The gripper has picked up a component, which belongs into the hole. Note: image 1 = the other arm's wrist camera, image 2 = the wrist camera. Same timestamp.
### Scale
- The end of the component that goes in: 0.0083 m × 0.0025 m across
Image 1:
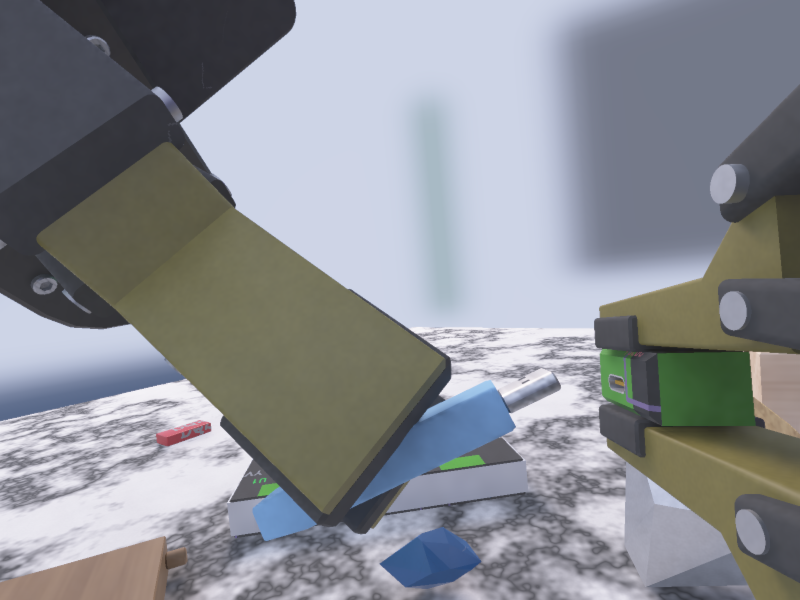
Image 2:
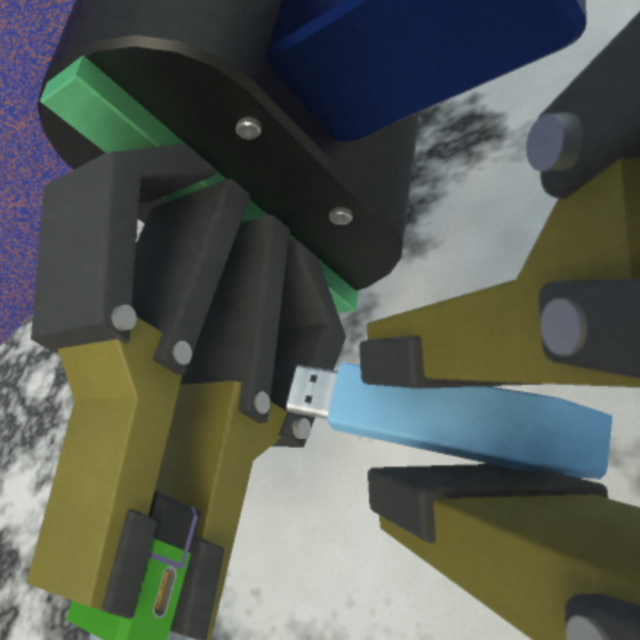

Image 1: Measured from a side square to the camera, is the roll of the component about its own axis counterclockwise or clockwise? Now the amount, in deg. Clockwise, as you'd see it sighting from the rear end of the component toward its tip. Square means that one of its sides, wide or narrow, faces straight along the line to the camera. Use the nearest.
9.4° clockwise
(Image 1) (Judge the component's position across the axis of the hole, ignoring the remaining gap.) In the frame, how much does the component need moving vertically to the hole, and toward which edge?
1.0 mm, toward the bottom edge
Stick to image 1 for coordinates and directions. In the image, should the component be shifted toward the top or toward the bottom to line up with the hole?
Toward the bottom
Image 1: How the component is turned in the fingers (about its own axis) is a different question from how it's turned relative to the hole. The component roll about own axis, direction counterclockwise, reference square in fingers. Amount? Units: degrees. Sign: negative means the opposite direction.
-22.5
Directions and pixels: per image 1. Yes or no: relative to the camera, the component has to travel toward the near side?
No
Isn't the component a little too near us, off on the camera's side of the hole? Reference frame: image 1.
Yes
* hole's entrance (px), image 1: (616, 383)
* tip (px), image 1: (552, 377)
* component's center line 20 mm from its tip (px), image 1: (413, 444)
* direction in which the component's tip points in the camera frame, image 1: [0.88, -0.46, -0.09]
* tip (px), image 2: (291, 387)
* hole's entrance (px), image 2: (164, 591)
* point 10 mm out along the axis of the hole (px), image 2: (205, 607)
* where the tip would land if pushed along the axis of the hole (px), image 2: (201, 386)
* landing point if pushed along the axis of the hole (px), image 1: (728, 375)
